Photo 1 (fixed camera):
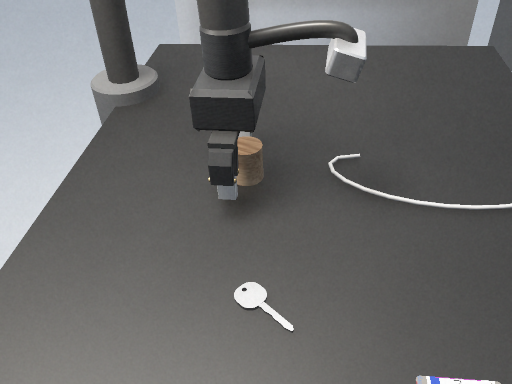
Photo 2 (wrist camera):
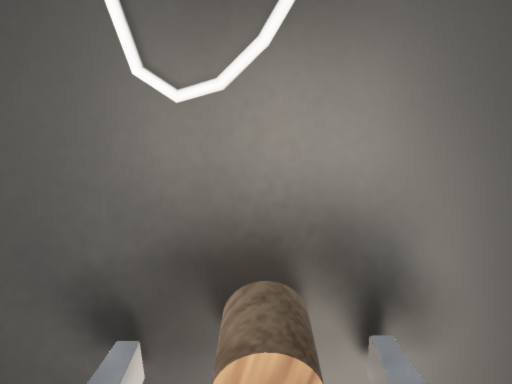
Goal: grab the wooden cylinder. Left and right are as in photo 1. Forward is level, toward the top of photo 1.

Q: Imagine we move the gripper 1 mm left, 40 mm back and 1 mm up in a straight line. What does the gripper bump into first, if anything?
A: The wooden cylinder
